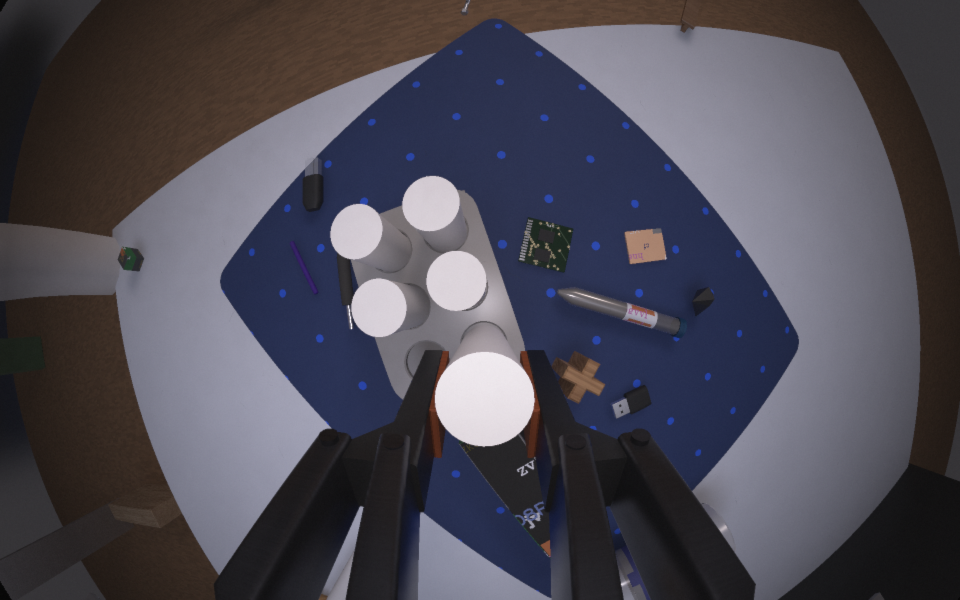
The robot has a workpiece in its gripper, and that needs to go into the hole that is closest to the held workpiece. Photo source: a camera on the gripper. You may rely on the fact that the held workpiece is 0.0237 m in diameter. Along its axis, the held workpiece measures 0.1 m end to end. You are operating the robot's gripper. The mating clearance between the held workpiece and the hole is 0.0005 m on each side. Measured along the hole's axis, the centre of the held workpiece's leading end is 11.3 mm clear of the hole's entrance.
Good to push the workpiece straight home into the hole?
Yes. It's lined up and straight, so push it straight in.

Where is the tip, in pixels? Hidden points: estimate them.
(484, 347)

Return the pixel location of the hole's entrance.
(483, 344)

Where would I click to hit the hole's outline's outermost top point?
(483, 322)

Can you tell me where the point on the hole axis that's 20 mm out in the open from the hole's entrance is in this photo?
(483, 349)

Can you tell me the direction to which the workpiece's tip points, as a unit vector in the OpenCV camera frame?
[0.00, 0.02, 1.00]

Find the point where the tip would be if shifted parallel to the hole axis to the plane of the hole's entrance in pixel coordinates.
(484, 345)
